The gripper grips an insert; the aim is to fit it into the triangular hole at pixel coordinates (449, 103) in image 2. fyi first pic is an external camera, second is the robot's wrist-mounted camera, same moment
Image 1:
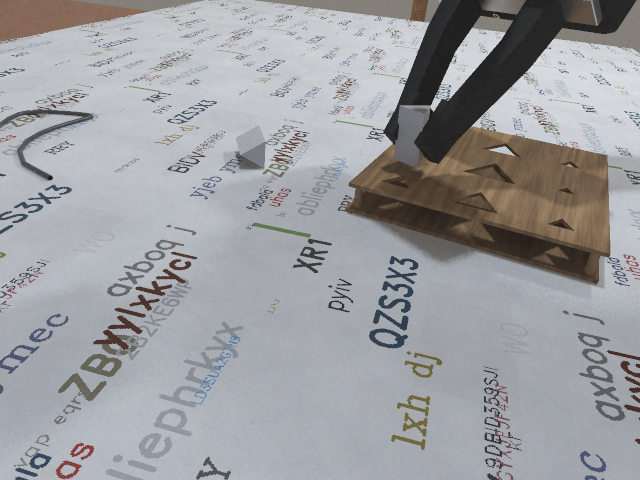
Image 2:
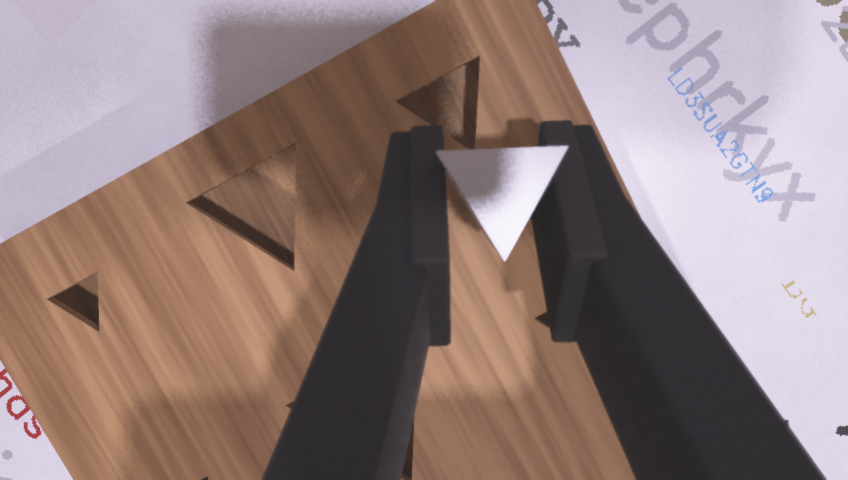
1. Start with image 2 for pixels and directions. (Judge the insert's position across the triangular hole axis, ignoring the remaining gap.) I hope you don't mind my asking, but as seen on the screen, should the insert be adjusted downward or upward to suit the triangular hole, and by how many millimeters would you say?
Upward, 16.7 mm
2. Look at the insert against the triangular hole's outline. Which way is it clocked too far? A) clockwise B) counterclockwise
A
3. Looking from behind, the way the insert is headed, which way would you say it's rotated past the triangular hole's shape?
Clockwise.
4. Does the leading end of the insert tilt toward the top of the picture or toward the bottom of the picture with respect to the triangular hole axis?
down
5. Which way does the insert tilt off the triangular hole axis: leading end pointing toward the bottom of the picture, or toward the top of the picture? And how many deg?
1.8° down
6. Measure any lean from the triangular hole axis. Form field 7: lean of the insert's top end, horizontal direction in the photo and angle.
Right, 2.3°
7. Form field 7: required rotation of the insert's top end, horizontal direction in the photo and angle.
Left, 2.3°
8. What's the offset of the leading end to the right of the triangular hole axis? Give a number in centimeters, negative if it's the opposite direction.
0.76
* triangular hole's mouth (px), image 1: [398, 181]
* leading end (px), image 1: [411, 161]
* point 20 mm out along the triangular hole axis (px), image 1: [404, 151]
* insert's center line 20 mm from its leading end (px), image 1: [415, 131]
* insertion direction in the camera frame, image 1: [-0.08, 0.85, 0.51]
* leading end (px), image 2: [485, 183]
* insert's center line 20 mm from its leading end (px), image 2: [494, 184]
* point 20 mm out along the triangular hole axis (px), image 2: [448, 95]
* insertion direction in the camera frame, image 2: [0.06, -0.14, 0.99]
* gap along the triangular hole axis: 0.79 cm
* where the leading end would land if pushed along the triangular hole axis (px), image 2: [484, 181]
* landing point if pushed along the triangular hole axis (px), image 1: [409, 172]
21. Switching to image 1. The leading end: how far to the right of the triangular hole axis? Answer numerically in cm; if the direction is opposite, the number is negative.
0.52
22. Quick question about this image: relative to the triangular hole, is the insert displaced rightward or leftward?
It's displaced rightward.
